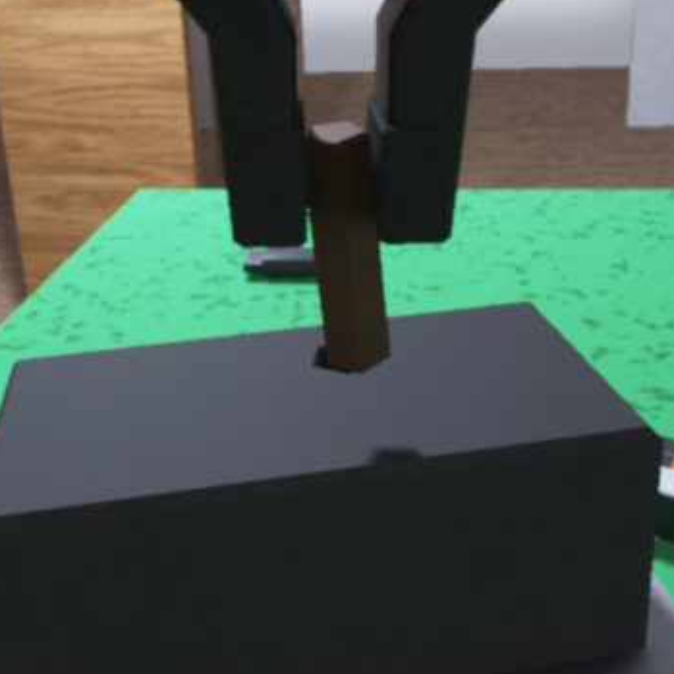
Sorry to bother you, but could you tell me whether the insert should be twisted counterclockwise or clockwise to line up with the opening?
Counterclockwise
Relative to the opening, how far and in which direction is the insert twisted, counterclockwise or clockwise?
It's twisted 7.3° clockwise.
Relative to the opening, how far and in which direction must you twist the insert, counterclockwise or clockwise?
Twist it 7.3° counterclockwise.
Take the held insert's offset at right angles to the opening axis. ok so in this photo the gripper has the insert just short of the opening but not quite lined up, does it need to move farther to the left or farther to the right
farther to the left
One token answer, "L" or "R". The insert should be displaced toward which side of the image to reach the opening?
L
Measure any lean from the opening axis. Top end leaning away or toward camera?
toward
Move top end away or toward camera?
away
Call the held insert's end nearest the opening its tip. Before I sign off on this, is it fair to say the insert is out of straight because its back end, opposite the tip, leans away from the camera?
No
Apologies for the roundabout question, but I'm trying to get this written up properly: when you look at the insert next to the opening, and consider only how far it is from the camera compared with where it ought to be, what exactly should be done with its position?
Move it farther from the camera
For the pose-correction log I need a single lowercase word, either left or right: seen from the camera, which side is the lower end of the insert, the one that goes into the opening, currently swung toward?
right
